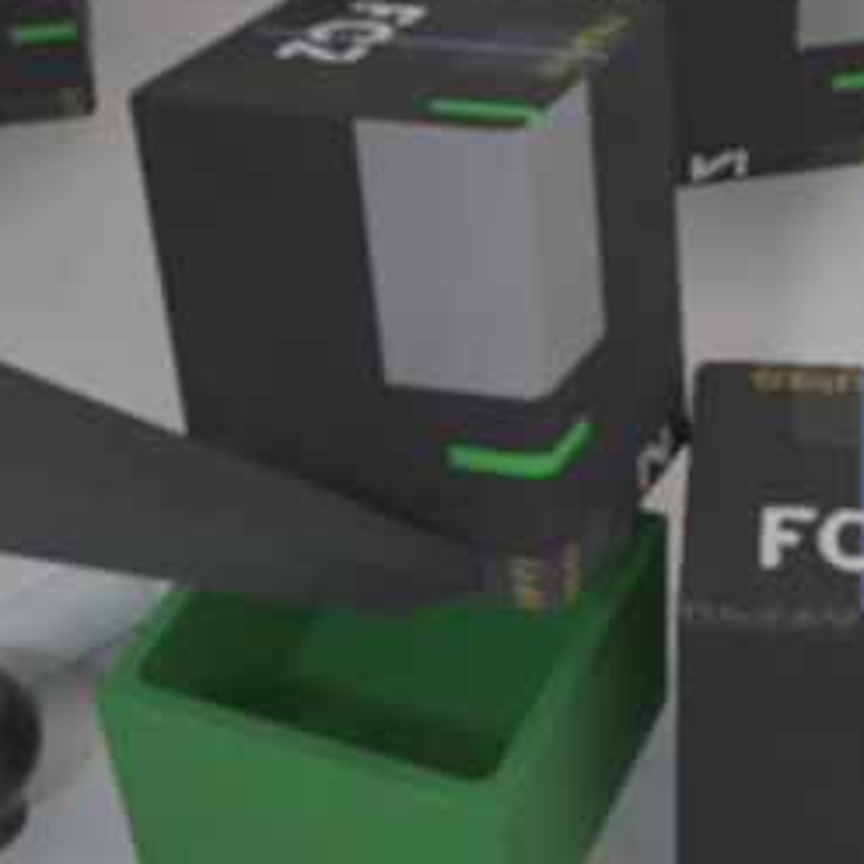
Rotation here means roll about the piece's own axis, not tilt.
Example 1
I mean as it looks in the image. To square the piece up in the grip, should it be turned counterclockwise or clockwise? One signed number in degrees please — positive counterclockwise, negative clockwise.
+19

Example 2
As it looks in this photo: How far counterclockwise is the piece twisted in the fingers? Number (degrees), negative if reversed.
-19

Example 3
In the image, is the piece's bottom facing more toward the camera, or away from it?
Away
